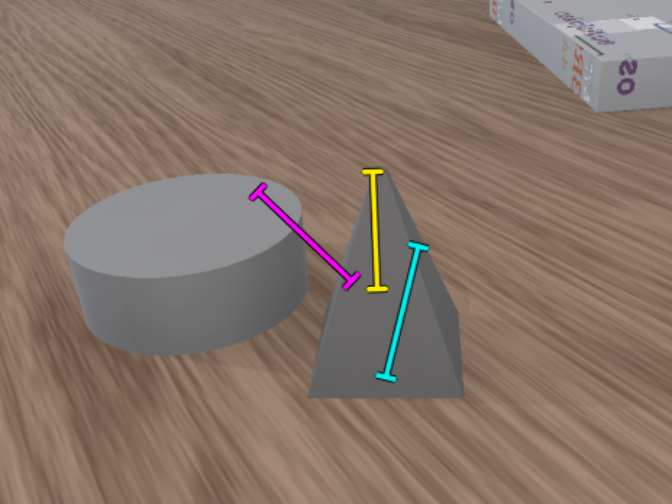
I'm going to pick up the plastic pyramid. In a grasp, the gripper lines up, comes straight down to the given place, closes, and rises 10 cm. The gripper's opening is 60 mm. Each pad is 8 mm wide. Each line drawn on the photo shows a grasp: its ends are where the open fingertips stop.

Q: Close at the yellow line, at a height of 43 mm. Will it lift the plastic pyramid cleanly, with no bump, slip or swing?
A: Yes
